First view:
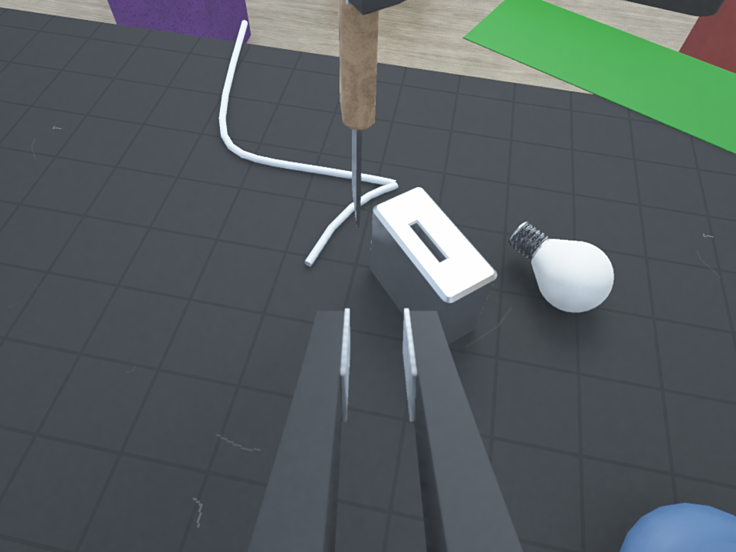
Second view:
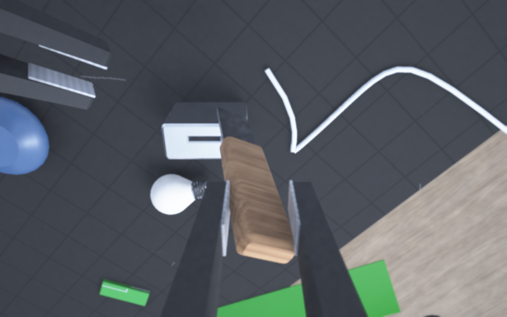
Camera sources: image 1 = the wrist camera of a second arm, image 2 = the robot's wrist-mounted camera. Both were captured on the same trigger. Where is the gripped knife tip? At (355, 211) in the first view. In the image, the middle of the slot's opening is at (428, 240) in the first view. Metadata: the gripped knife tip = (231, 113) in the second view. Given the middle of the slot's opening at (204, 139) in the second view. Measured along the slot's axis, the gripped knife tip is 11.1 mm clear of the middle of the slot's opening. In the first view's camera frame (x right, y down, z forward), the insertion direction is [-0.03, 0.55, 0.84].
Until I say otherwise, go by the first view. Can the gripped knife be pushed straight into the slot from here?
No. Tilt the gripped knife's rear end 11° nearer to the camera, pivoting on its tip. Twist it 26° anticlockwise, as seen from its rear end. Move the gripped knife 28.7 mm to the right and 1.4 mm nearer to the camera. Then push it straight in.
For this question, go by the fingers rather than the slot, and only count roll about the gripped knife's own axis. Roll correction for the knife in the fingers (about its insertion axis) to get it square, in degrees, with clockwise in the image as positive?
-26°
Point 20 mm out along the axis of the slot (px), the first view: (435, 206)
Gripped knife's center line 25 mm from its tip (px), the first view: (356, 153)
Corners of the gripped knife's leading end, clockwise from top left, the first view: (352, 196), (355, 196), (359, 227), (356, 227)
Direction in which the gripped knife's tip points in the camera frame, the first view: [-0.02, 0.70, 0.72]
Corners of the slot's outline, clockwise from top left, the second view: (187, 137), (220, 137), (220, 141), (188, 141)
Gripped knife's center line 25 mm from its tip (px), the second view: (237, 133)
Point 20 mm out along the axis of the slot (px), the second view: (200, 153)
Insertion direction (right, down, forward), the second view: [0.00, -0.46, 0.89]
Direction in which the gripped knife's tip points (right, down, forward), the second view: [-0.17, -0.54, 0.83]
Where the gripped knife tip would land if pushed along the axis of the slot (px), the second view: (232, 106)
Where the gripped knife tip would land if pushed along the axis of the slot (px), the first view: (355, 230)
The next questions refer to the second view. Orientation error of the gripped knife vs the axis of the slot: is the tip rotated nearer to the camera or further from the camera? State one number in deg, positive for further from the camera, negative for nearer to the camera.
-3
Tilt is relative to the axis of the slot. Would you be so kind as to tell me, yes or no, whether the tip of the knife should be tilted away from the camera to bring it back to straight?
Yes
